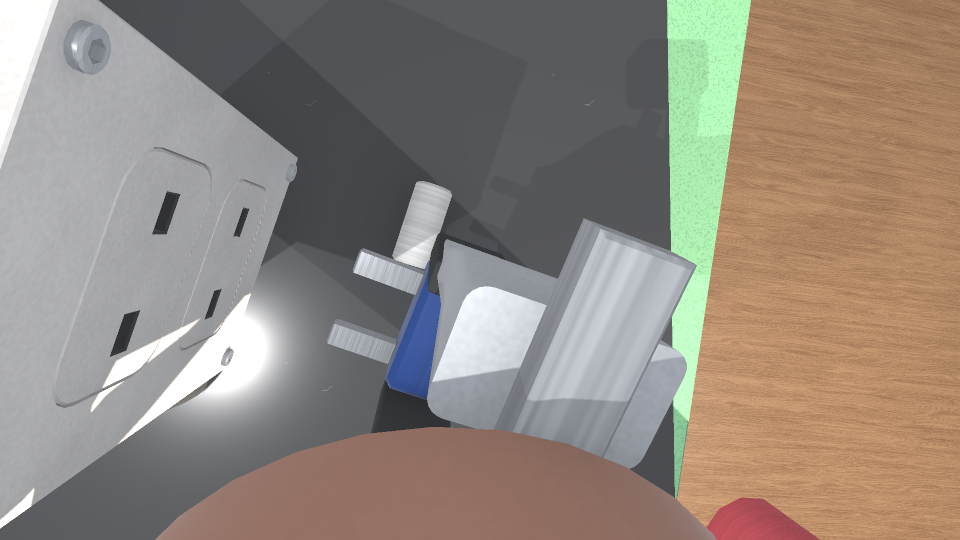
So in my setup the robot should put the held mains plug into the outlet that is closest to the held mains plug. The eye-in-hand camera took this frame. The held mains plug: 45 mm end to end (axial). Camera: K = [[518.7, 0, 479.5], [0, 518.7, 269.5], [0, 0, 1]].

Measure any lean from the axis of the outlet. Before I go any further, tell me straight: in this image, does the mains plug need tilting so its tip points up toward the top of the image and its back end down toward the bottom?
No

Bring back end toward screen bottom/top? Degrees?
Toward screen top, 2°

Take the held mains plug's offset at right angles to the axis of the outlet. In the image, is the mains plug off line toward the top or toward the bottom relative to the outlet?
Toward the top

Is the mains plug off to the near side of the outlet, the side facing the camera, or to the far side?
far

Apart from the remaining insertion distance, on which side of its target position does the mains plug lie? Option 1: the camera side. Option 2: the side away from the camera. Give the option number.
2
